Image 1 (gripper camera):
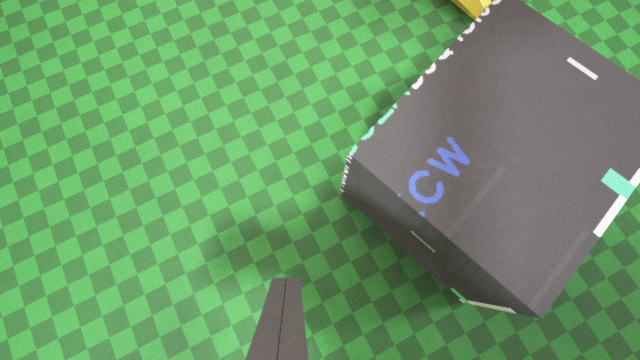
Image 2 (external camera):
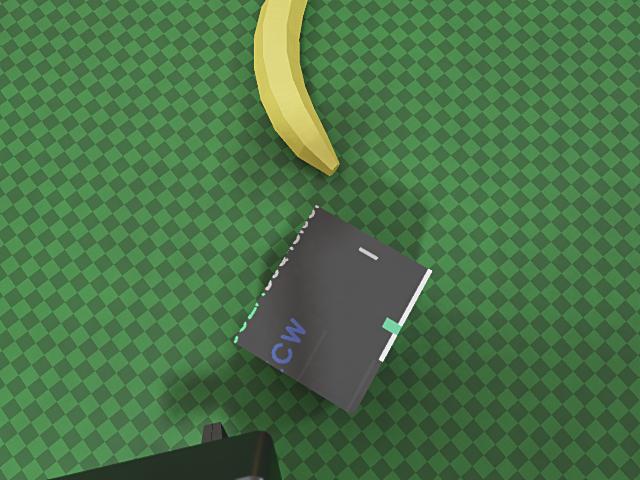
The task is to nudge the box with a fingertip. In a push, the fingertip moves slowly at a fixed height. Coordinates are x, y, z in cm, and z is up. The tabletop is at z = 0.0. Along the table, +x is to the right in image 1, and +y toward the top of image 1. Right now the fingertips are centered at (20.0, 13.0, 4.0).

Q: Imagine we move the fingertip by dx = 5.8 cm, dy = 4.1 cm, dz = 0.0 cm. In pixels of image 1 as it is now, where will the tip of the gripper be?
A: (468, 165)

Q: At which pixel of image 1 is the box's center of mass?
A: (481, 159)

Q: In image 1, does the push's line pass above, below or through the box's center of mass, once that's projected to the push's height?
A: Through it

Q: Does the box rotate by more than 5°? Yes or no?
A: No

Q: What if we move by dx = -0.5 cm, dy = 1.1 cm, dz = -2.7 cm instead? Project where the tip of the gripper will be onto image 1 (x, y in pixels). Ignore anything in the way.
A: (282, 260)

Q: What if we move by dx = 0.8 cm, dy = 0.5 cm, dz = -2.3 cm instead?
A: (316, 278)
